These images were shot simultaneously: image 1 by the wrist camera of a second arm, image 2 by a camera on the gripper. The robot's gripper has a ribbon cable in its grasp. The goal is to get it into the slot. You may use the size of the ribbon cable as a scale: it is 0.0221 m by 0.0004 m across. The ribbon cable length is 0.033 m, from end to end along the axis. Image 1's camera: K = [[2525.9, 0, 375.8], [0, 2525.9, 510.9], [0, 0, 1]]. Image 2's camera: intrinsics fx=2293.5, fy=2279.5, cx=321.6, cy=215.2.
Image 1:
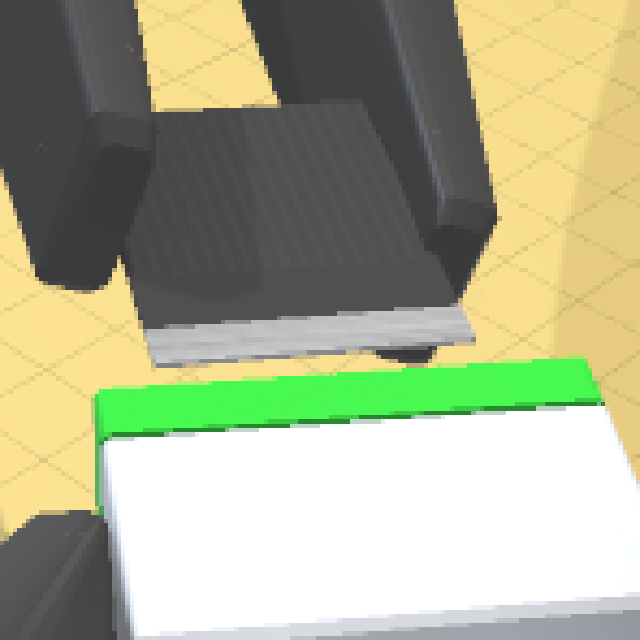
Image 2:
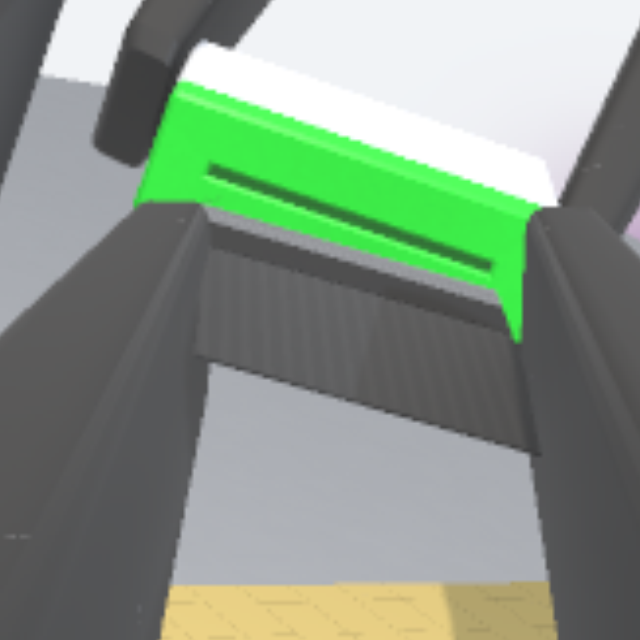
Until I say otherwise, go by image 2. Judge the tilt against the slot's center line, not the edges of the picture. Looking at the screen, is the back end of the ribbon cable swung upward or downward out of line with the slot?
downward
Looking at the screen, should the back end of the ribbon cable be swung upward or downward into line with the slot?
upward
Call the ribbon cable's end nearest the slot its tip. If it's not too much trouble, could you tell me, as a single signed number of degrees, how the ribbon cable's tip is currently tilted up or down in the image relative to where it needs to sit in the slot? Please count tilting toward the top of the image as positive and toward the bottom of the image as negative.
+2°
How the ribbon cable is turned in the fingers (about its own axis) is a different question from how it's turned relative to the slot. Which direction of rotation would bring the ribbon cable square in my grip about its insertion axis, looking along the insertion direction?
Counterclockwise
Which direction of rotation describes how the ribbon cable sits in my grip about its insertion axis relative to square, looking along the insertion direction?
Clockwise
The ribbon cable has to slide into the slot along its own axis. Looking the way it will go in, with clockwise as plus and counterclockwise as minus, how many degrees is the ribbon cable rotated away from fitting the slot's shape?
-2°
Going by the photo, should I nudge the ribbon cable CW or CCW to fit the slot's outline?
Nudge it 2° CW.
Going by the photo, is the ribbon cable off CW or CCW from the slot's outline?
It's off 2° CCW.
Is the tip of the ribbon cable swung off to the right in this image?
No.
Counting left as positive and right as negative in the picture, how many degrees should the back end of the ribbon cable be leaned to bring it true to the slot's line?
4°
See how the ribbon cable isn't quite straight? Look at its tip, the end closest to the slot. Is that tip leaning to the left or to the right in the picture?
Left
